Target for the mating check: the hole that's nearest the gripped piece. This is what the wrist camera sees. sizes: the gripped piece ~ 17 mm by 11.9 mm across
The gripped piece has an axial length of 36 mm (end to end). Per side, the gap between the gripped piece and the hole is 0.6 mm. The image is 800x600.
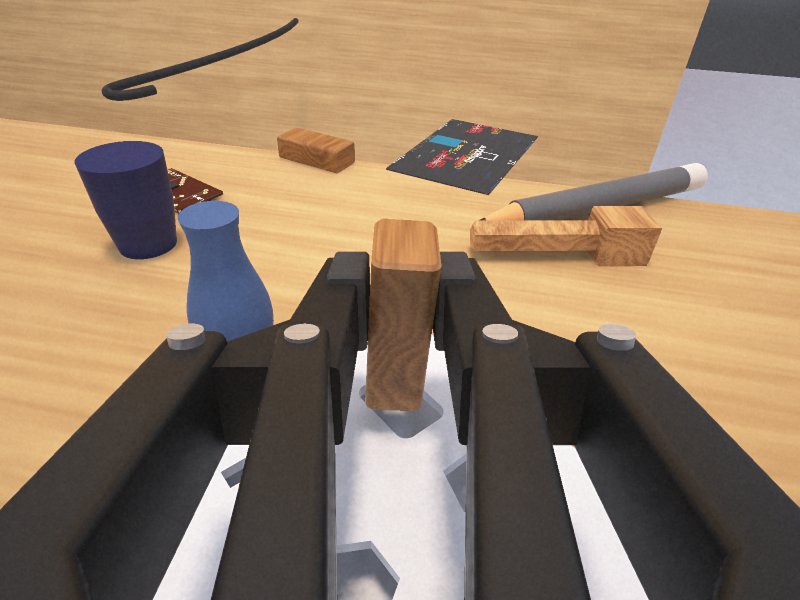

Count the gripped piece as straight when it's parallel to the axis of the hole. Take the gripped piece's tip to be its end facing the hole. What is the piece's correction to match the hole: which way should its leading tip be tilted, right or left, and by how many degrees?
Right, 2 degrees

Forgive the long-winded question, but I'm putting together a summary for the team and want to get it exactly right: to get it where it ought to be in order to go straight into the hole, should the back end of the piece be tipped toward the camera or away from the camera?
Toward

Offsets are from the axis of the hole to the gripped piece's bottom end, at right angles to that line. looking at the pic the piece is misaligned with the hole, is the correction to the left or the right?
to the right

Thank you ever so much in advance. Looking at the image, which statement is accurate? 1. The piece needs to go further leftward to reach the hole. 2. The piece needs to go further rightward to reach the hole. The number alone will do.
2

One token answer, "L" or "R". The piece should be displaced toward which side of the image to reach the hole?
R

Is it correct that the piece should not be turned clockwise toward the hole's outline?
Yes

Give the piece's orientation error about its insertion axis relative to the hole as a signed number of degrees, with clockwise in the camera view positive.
39°
